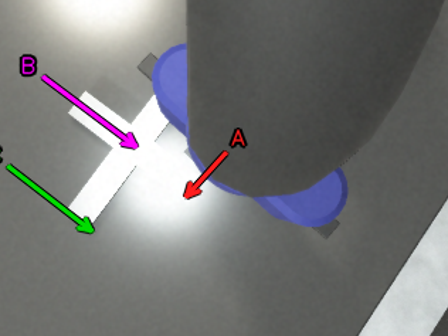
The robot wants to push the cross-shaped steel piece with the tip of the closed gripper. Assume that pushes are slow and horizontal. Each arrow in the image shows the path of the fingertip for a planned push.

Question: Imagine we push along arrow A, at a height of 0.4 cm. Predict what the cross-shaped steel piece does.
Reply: It slides, and turns clockwise by about 20° (seen from above).
